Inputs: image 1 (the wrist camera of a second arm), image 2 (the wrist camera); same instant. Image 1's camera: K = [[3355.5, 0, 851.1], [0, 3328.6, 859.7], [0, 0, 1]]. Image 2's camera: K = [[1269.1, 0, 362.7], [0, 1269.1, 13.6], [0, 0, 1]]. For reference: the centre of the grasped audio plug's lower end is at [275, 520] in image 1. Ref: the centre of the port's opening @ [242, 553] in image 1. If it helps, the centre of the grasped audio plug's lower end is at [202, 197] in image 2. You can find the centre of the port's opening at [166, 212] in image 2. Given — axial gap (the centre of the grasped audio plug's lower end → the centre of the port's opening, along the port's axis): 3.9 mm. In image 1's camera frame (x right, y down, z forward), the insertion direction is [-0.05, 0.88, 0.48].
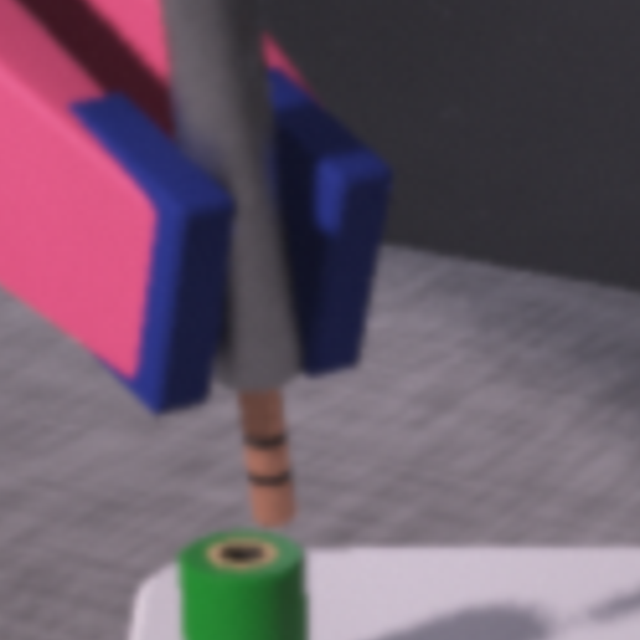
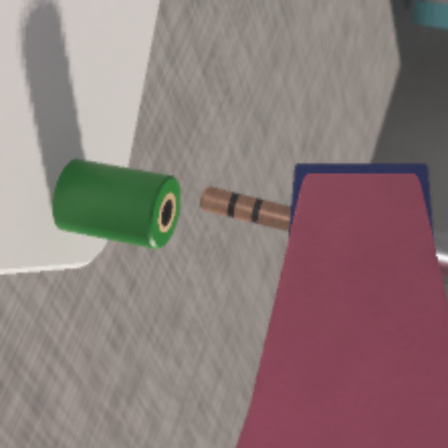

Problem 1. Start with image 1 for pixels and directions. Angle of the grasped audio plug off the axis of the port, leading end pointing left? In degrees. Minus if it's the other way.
-4.5
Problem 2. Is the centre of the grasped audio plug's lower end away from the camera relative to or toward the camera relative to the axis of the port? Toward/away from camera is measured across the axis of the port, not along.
Toward
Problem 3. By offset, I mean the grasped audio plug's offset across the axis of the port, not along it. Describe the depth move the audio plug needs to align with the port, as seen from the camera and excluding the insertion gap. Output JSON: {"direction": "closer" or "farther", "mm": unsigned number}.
{"direction": "farther", "mm": 2}
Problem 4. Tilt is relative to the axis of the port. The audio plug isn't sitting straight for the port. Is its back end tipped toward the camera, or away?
Toward
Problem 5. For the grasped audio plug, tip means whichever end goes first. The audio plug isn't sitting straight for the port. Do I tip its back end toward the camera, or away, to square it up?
Away
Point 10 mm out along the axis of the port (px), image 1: [237, 439]
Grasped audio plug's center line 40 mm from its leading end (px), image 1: [216, 59]
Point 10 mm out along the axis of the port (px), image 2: [233, 225]
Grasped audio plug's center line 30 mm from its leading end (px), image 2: [408, 248]
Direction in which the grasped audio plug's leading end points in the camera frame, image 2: [-0.97, -0.22, 0.11]
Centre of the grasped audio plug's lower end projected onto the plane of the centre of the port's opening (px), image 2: [176, 192]
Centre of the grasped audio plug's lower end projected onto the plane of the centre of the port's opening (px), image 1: [277, 564]
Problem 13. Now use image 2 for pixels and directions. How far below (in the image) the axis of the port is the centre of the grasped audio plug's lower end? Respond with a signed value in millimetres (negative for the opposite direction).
-3
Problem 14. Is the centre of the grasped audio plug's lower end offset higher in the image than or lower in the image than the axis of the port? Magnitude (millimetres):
Higher, 3 mm
